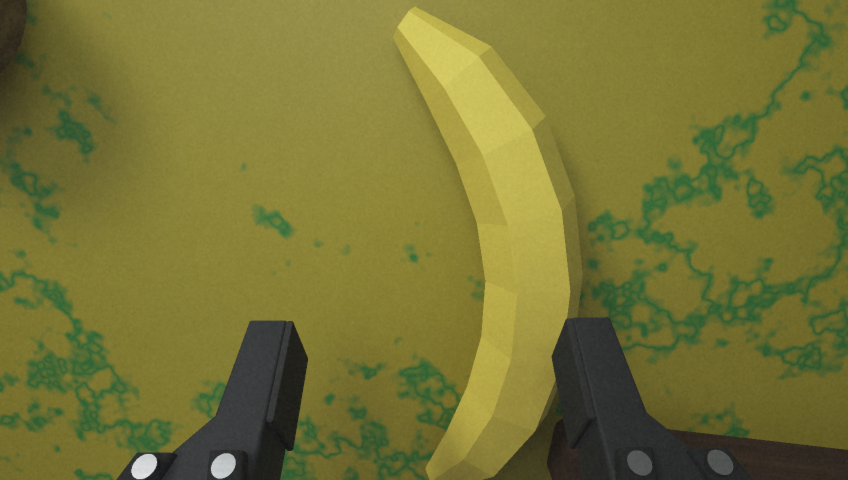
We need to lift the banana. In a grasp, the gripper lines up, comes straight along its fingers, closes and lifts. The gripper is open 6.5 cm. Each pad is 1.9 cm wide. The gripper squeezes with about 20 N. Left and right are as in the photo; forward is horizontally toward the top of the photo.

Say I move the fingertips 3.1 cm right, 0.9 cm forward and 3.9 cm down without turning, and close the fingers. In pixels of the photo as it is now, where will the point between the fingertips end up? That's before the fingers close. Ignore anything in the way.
[524, 259]

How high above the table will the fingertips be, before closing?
1.2 cm

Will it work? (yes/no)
yes

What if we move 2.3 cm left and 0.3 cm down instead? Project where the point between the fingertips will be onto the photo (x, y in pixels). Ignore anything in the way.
[340, 333]

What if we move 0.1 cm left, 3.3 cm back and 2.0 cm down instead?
[424, 410]

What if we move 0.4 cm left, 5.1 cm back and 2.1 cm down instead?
[416, 455]

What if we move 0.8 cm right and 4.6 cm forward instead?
[465, 157]
